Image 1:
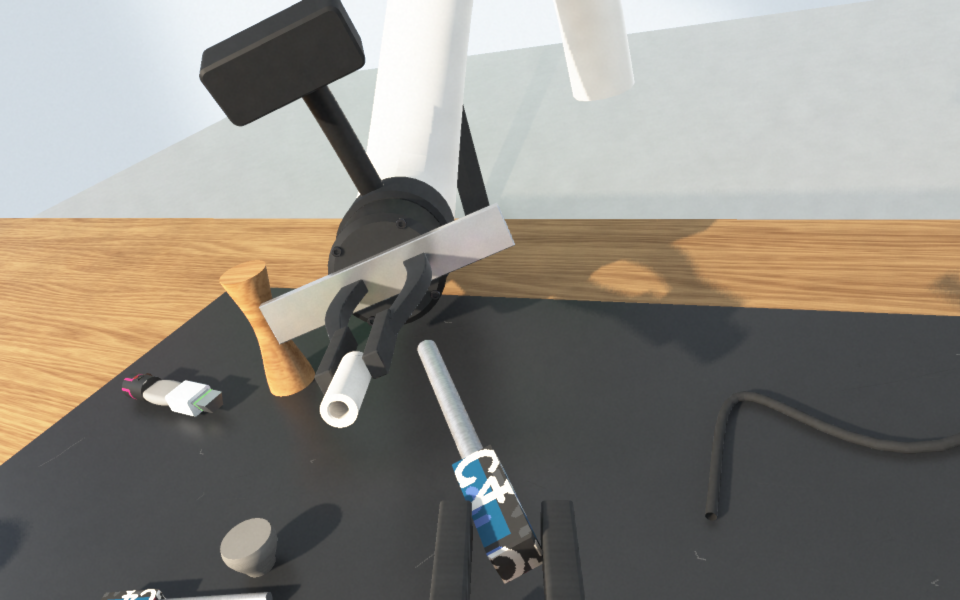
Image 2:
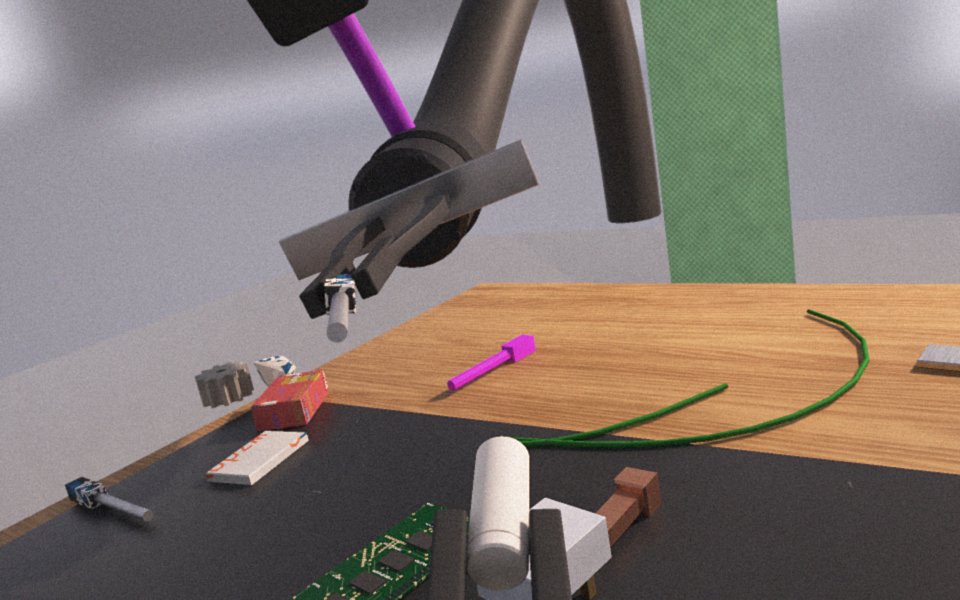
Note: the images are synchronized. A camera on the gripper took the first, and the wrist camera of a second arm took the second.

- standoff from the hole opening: 24.8 mm
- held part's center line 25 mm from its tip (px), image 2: (338, 313)
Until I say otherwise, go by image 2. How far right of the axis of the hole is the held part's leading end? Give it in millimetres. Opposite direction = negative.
-44.0
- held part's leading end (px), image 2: (336, 332)
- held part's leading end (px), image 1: (426, 348)
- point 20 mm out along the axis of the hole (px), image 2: (505, 407)
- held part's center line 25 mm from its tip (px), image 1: (451, 404)
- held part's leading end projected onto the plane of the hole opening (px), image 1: (434, 313)
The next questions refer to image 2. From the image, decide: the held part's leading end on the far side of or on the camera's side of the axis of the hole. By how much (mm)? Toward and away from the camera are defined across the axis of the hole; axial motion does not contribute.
6.4 mm to the camera's side
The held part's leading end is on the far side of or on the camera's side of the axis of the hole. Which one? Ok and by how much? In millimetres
6.4 mm to the camera's side
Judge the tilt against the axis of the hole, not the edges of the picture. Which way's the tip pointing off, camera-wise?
Toward the camera.
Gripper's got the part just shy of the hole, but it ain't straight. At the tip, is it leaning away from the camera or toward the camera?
Toward
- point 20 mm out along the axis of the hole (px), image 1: (324, 445)
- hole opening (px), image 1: (338, 410)
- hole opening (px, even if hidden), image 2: (502, 458)
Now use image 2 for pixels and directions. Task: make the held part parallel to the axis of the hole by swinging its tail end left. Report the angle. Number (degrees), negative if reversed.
-9
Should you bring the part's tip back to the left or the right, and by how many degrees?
The left, 9°
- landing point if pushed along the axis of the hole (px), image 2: (310, 387)
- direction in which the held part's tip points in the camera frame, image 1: [-0.29, -0.47, 0.83]
